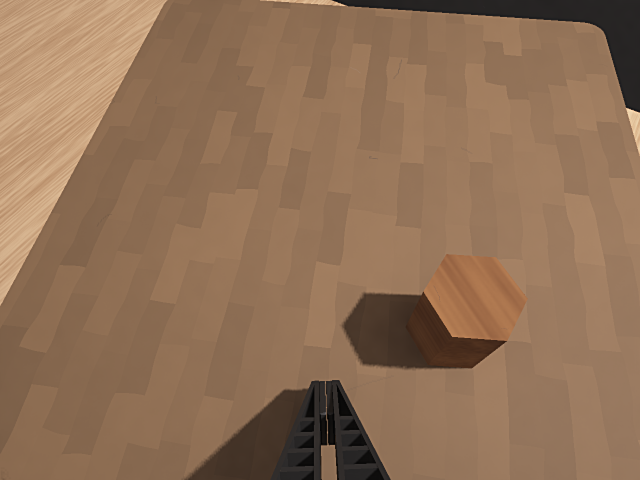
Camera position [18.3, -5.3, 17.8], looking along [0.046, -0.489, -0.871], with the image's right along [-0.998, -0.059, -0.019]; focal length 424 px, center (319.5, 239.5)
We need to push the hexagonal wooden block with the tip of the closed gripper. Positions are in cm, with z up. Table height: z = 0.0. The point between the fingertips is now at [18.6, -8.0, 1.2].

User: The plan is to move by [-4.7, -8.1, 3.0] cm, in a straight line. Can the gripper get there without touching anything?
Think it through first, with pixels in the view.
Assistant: Path of the gripper's tip: [326, 395] to [454, 176]
Height above the table: 1.2 cm to 4.2 cm
After 4.9 cm, a finger hits the hexagonal wooden block at [423, 291].
Answer: No.

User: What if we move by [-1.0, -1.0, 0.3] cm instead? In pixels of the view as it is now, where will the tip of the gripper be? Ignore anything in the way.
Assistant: [352, 367]

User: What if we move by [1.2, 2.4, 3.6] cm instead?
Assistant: [277, 463]

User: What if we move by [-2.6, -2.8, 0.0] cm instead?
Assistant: [394, 327]
